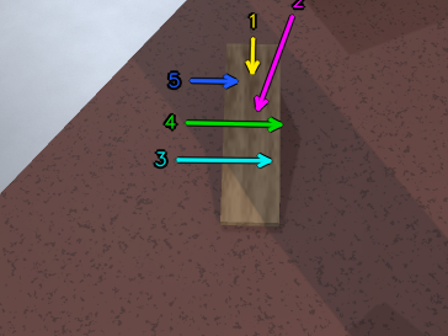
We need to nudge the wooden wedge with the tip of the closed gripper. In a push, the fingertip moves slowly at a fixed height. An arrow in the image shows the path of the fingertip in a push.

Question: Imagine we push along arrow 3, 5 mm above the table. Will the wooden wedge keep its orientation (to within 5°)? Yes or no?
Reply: No

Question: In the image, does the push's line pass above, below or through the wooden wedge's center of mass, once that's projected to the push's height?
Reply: Below it

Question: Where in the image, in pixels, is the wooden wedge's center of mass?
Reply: (251, 117)

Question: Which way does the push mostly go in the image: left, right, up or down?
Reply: right

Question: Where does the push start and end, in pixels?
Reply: From (178, 159) to (269, 160)
